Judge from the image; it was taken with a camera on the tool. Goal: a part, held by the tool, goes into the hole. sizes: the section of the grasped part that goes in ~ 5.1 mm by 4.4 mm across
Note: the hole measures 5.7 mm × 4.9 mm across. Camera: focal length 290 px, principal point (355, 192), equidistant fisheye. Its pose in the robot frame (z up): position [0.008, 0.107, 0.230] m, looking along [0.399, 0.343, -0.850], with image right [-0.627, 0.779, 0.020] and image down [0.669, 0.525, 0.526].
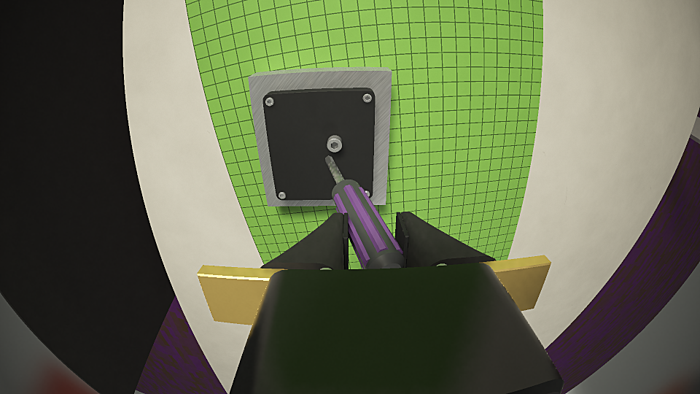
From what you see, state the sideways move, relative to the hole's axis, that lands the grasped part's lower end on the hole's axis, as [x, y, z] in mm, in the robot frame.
[-5.7, 0.1, 0.0]
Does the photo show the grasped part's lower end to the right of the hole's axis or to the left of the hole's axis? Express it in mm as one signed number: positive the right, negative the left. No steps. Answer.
-2.9
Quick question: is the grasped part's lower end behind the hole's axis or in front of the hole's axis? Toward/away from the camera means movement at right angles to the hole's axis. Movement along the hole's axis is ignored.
Behind
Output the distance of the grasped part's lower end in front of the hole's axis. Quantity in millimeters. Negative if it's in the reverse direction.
-4.9
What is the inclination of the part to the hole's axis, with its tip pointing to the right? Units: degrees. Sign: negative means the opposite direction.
-16.2
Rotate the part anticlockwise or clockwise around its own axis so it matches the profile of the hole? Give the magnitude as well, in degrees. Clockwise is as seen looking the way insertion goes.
Hard to tell from this view: somewhere between 19.0° clockwise and 16.0° anticlockwise. A closer look or another angle would help.
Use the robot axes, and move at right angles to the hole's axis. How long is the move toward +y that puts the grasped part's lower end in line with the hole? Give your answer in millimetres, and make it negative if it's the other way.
0.1
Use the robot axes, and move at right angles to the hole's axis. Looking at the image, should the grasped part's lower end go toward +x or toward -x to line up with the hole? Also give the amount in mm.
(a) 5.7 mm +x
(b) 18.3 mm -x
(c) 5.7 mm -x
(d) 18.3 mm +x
c
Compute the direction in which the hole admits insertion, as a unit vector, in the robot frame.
[0.00, 0.00, -1.00]
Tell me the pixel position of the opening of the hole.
(334, 145)
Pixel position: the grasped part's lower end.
(328, 158)
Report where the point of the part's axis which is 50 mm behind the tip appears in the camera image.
(349, 198)
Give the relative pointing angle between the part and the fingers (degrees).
20.3°
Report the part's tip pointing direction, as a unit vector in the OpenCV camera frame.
[-0.30, -0.52, 0.80]
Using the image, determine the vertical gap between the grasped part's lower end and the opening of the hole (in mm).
12.3 mm
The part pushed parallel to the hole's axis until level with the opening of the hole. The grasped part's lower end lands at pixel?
(329, 151)
